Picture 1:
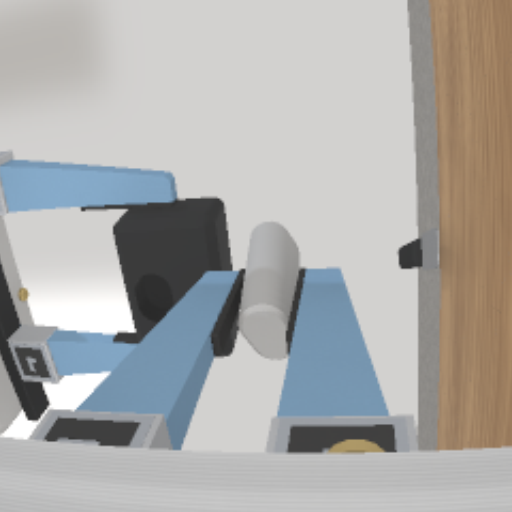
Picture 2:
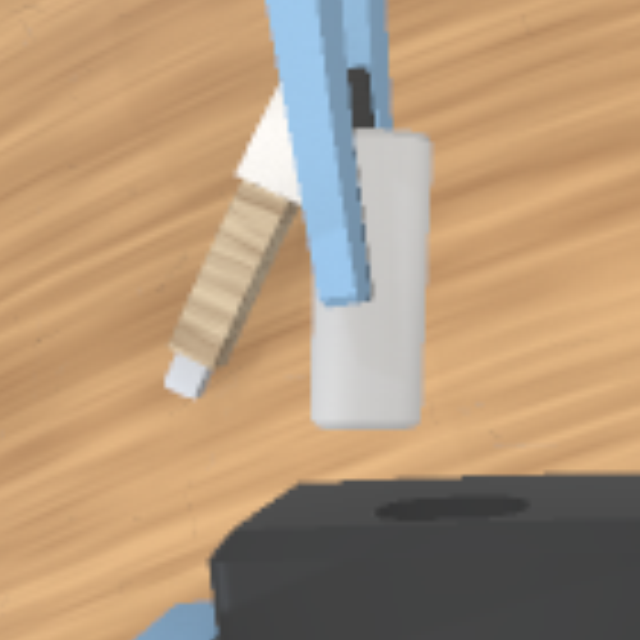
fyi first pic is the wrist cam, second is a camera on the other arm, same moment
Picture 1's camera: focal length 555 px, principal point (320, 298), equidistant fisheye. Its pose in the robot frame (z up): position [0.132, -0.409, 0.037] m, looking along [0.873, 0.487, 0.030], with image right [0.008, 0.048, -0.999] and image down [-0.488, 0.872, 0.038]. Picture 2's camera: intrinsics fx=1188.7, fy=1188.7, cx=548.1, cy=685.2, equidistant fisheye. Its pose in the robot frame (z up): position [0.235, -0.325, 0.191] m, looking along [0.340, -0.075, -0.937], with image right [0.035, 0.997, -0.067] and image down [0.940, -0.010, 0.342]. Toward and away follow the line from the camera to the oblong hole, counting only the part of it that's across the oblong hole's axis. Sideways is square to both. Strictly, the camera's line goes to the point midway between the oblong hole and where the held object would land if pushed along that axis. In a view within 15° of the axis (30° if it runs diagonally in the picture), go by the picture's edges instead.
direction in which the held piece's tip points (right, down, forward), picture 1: [-0.04, -0.56, 0.83]
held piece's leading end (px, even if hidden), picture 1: (275, 244)
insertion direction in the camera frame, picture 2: [0.04, 0.94, 0.34]
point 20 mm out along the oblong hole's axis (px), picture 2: (440, 287)
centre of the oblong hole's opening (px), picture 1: (154, 298)

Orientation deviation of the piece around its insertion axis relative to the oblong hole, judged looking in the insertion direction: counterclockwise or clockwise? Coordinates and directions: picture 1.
counterclockwise

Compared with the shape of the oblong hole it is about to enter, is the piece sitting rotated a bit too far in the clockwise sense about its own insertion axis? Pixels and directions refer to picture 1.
No

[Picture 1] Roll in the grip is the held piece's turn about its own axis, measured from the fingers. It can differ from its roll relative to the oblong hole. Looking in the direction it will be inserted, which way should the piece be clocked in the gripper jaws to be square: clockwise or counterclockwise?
Clockwise
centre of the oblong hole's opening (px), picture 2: (452, 507)
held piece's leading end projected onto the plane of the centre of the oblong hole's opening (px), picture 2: (367, 455)
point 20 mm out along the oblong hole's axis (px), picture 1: (132, 340)
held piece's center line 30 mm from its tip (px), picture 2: (374, 177)

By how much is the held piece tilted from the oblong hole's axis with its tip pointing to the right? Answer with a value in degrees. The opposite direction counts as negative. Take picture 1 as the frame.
-4.5
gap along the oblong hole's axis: 3.5 mm
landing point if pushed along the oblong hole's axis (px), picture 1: (276, 238)
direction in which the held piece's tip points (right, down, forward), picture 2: [-0.05, 0.95, 0.31]

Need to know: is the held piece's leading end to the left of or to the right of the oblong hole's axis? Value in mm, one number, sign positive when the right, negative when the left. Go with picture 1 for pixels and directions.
22.8
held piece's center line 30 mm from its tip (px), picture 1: (270, 318)

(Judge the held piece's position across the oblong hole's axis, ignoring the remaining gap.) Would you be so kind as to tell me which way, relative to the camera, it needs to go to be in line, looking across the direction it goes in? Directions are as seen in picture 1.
Away from the camera

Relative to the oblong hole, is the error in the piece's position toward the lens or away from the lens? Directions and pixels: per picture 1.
Toward the lens
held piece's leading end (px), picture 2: (365, 426)

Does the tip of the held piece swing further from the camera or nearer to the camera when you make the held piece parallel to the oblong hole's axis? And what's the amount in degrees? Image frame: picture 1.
further, 3.0 degrees

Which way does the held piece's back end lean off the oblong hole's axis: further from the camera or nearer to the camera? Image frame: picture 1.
further
